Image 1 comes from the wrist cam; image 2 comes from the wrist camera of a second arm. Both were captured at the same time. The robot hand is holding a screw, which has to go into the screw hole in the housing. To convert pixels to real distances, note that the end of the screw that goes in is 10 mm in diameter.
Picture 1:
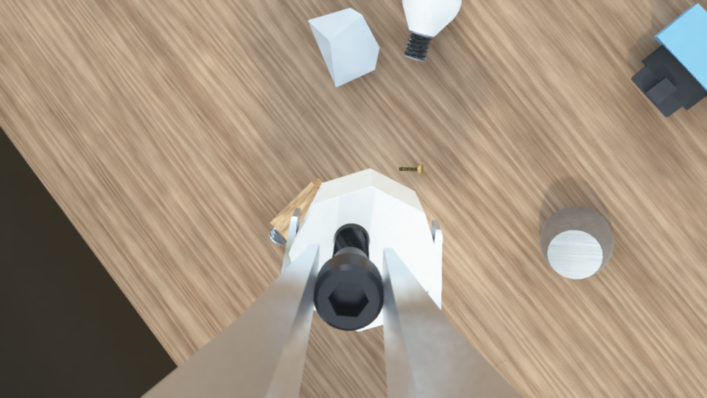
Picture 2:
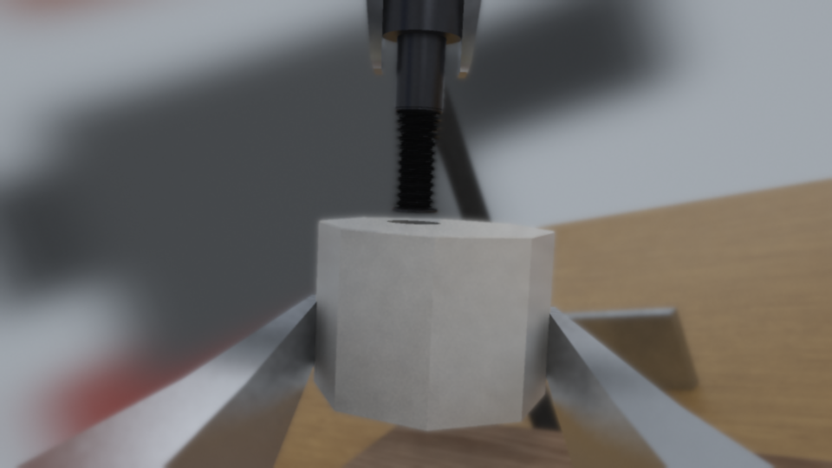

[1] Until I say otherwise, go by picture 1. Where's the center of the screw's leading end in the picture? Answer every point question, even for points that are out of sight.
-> [351, 242]
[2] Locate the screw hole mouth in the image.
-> [351, 241]
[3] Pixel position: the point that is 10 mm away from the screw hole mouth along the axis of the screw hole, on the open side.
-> [351, 251]
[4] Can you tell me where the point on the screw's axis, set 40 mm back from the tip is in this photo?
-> [348, 294]
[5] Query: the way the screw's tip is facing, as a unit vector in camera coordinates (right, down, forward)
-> [0.02, -0.21, 0.98]
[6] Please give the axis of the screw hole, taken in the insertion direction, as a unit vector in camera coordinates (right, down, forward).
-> [0.02, -0.21, 0.98]
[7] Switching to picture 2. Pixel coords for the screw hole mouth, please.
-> [413, 222]
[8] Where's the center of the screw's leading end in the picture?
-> [414, 212]
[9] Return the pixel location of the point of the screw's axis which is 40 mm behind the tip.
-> [423, 7]
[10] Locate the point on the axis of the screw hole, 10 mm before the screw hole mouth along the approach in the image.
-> [416, 172]
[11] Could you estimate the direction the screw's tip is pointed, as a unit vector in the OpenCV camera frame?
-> [-0.04, 1.00, 0.08]
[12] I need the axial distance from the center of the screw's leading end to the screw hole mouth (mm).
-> 2 mm
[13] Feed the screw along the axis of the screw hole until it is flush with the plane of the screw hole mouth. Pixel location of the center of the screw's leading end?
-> [414, 222]
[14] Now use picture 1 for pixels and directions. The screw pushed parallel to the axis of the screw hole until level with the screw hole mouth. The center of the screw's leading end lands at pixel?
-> [351, 240]
